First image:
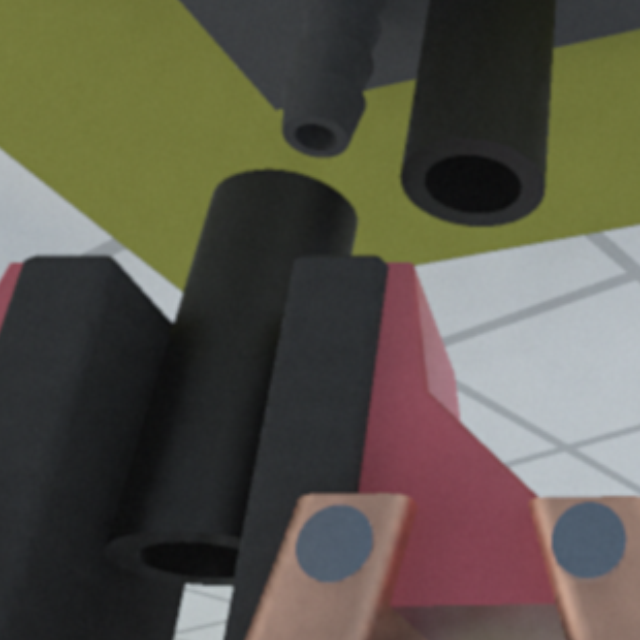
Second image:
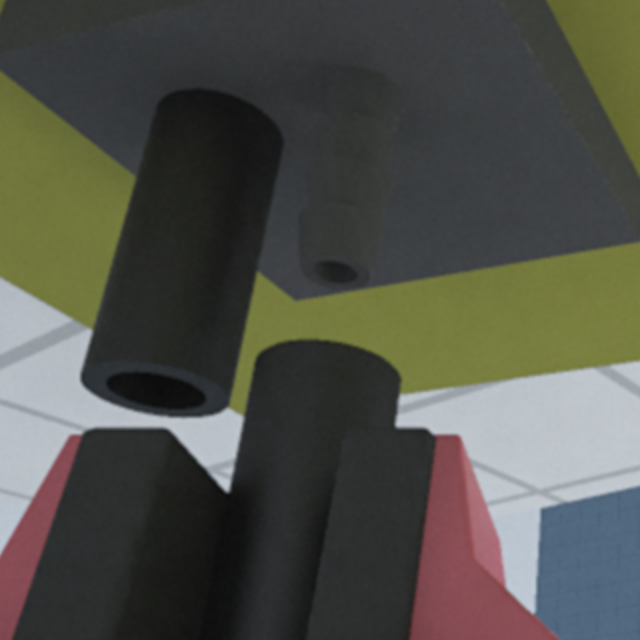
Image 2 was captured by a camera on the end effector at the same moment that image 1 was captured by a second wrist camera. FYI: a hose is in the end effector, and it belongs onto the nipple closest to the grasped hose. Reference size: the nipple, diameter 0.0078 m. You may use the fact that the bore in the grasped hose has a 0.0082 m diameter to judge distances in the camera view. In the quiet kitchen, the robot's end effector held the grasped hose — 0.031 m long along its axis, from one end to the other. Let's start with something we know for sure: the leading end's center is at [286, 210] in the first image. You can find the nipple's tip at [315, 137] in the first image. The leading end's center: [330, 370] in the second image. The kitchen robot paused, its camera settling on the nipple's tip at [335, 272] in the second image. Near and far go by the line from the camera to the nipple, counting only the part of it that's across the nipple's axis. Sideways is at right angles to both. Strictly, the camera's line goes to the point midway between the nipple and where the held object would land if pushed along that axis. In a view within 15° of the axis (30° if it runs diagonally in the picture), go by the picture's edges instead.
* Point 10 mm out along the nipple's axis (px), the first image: [295, 222]
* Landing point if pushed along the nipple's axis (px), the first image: [306, 129]
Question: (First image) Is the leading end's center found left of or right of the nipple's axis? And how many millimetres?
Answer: 1.0 mm left
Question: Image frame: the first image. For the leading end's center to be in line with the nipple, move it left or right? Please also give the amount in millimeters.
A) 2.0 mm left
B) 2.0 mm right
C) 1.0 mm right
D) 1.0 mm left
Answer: C
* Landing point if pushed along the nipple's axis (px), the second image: [345, 279]
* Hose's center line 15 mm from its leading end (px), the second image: [303, 532]
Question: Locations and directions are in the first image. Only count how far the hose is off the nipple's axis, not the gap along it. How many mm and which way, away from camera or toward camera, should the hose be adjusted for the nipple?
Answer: 0.9 mm away from the camera.
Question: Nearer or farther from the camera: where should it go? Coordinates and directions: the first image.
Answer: farther
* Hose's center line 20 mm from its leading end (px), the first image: [235, 419]
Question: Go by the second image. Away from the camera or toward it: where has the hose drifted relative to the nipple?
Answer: Away from it
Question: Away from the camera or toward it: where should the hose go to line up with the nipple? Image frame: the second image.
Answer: Toward it
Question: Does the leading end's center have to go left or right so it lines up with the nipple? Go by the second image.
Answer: Left
